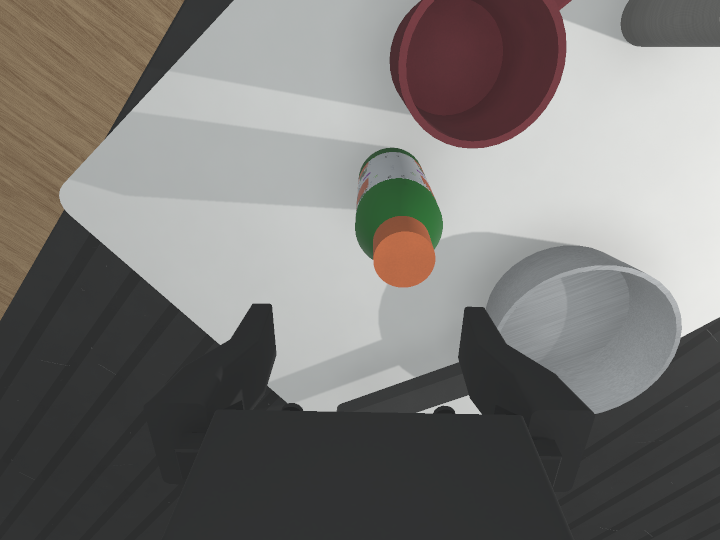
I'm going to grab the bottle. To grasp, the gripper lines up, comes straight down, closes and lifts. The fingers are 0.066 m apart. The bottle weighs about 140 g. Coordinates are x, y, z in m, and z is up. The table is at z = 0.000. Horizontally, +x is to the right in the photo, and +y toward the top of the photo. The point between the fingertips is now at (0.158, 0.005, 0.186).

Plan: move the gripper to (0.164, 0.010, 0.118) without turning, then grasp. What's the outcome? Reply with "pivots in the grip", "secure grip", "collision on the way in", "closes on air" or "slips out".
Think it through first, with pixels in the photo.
Open fingertips: (310, 244) and (447, 246)
Their height above the table: 0.118 m
Way in: clear.
The fingers overlap it by 0.016 m from their tips.
Width at the pads: 0.028 m
Once gripped, the pads press on it head-on.
Weight: about 140 g
Center of mass: (395, 206), 0.001 m horizontally from the middle of where it's gripped
The pads can hold that.
Answer: secure grip
